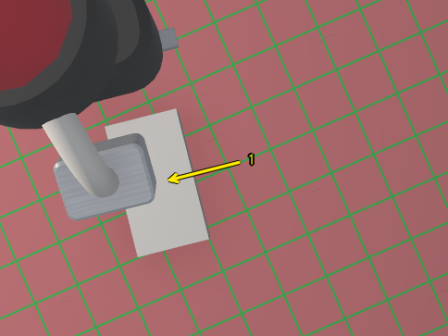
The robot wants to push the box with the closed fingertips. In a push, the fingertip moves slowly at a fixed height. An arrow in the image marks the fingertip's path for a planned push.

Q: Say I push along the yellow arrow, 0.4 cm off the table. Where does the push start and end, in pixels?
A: From (238, 162) to (169, 179)

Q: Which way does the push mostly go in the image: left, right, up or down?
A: left

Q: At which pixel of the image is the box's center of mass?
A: (158, 183)

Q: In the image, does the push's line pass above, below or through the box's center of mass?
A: Through it

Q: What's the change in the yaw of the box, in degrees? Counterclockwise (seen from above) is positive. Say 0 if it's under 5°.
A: 0
